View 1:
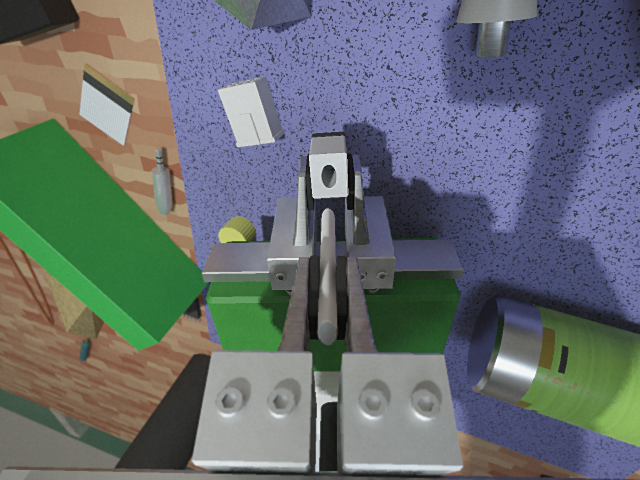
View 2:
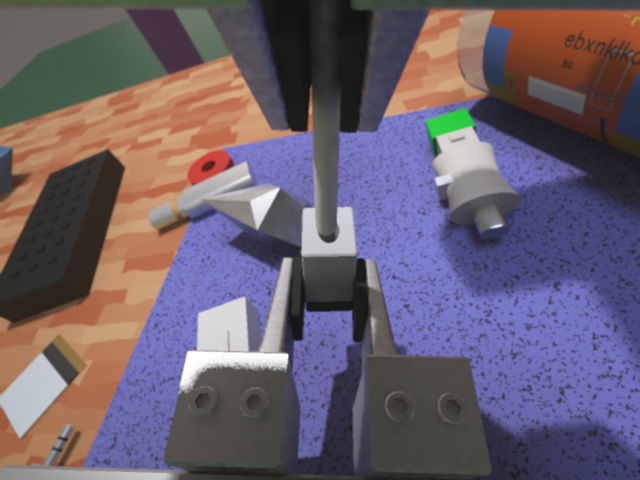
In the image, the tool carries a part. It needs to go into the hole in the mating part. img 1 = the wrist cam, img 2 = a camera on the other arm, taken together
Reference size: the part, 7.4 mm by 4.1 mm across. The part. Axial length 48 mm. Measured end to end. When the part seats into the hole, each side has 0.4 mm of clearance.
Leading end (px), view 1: (328, 218)
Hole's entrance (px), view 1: (329, 176)
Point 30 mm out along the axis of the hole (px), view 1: (329, 223)
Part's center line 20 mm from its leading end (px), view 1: (328, 255)
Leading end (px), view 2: (326, 222)
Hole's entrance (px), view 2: (328, 229)
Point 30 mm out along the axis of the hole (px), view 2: (329, 106)
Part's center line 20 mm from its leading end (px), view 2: (326, 129)
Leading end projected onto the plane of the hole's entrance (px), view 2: (326, 260)
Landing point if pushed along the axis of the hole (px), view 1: (328, 202)
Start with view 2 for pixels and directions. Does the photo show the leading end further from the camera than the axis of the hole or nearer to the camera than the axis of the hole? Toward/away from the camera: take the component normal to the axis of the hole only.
Nearer
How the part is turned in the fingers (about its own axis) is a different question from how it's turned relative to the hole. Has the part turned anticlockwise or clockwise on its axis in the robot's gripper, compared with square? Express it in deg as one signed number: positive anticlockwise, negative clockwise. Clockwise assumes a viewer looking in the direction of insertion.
3
